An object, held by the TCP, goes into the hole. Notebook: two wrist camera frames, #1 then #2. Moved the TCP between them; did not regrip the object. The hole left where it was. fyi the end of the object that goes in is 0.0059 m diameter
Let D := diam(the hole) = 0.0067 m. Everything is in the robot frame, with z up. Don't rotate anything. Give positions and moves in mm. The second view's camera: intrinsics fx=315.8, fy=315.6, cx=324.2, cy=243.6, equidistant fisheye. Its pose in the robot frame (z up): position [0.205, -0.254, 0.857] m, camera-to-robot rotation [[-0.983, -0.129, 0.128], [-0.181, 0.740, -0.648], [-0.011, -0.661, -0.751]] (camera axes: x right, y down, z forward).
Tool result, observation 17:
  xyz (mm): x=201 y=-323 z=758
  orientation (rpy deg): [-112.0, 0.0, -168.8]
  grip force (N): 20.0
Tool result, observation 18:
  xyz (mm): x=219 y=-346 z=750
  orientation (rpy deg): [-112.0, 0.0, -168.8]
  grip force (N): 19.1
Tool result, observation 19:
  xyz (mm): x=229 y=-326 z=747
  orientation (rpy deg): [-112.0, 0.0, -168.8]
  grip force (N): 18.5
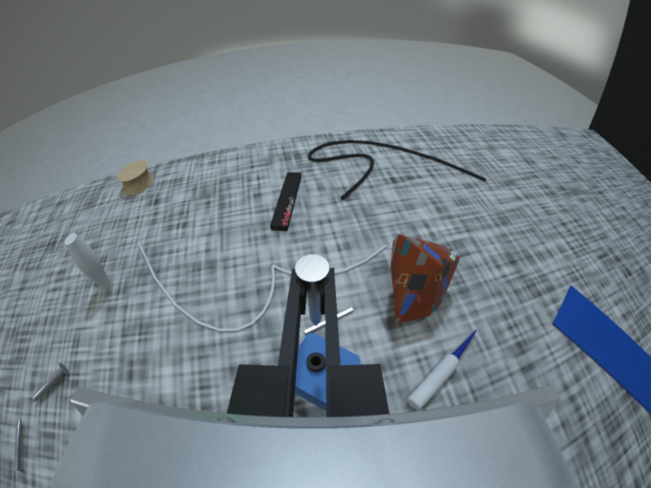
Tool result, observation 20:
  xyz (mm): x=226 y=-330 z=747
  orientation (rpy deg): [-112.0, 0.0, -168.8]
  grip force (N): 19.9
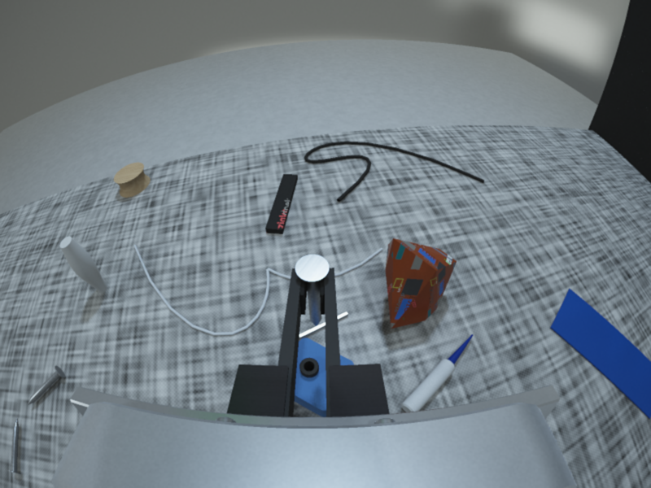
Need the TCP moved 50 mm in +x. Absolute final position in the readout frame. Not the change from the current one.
x=276 y=-330 z=747
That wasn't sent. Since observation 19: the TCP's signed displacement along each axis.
x=-3 y=-4 z=0
